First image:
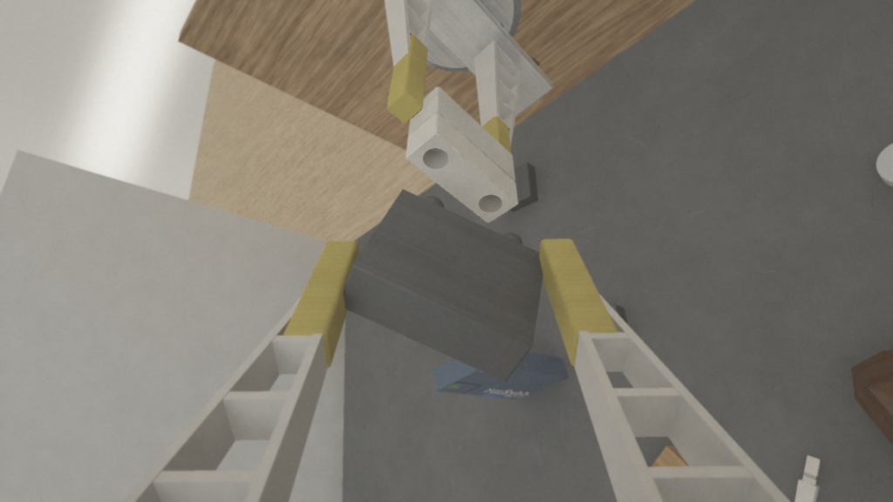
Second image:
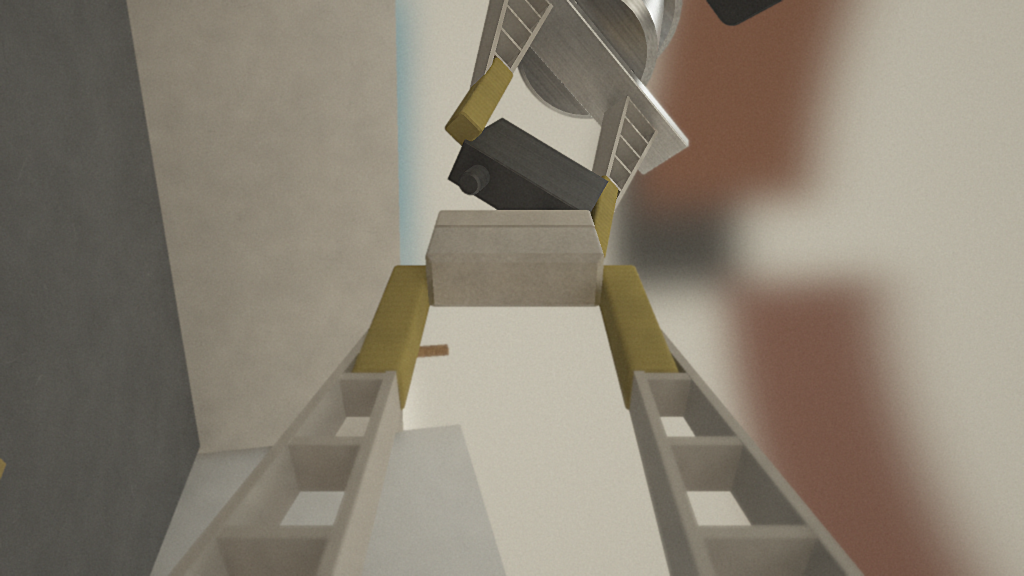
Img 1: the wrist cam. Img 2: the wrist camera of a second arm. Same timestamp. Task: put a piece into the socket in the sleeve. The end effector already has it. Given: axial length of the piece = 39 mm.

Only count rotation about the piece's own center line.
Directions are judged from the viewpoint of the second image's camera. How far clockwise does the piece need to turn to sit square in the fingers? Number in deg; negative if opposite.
+21
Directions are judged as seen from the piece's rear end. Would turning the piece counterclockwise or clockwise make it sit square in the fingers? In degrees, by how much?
21° counterclockwise
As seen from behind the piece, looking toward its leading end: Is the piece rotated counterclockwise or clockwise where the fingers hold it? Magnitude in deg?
21° clockwise
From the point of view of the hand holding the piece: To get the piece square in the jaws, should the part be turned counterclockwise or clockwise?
counterclockwise
